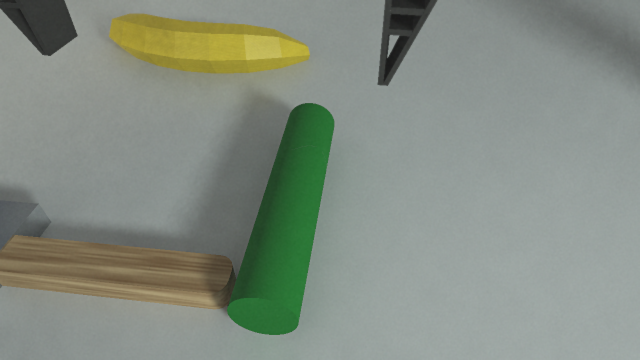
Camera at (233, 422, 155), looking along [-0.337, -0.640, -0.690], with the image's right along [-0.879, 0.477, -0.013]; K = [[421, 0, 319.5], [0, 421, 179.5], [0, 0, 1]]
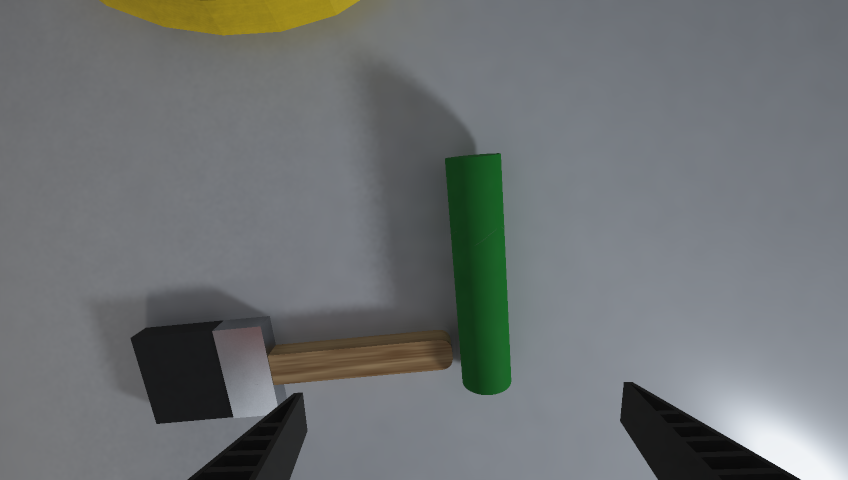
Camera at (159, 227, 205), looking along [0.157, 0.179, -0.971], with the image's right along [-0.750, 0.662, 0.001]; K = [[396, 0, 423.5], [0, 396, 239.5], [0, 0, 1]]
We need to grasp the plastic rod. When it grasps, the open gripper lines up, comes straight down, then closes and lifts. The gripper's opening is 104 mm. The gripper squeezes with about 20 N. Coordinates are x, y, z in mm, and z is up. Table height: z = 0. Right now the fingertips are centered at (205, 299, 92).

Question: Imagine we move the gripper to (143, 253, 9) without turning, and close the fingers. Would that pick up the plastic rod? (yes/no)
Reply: yes

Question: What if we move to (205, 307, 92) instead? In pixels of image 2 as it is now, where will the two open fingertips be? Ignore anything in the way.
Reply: (321, 426) and (634, 416)

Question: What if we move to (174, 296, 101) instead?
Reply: (363, 363) and (719, 352)
